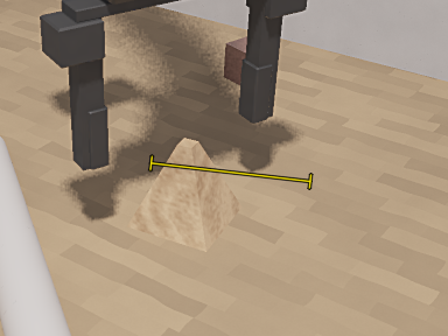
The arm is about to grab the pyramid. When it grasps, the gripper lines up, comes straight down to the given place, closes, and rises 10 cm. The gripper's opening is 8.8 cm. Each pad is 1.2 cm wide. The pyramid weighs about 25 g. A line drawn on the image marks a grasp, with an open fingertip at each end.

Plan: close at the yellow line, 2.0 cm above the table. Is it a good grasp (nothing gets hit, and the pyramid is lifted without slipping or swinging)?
No
